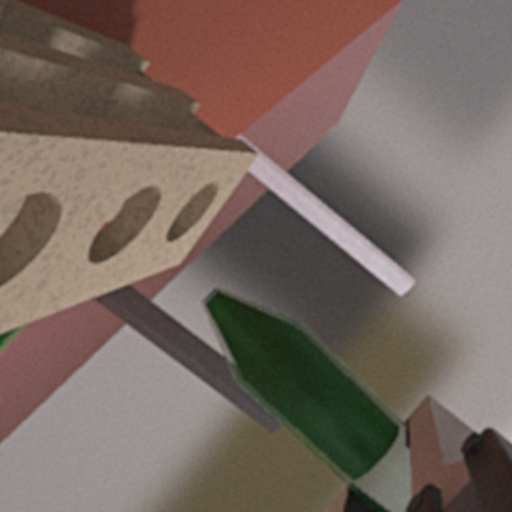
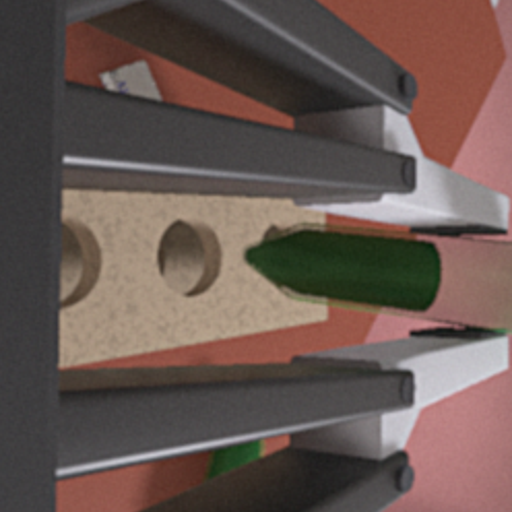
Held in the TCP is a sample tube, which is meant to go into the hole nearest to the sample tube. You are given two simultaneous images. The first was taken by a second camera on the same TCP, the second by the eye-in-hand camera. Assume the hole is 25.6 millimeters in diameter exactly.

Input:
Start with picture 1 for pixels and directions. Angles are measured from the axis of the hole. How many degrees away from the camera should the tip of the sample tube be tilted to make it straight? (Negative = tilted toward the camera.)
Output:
2°
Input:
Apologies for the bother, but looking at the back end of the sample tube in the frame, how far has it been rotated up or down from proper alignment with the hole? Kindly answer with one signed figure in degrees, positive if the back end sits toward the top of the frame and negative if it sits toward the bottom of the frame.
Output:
-6°
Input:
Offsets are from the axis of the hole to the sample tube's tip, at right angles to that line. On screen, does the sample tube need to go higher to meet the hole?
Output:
Yes
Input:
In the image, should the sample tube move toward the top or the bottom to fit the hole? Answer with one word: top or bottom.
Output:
top
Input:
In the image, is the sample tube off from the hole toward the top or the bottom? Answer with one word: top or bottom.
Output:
bottom
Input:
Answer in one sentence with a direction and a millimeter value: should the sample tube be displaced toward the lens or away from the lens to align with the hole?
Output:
It should be displaced 4 mm away from the lens.
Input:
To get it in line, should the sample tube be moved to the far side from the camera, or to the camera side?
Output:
To the far side from the camera, 4 mm.
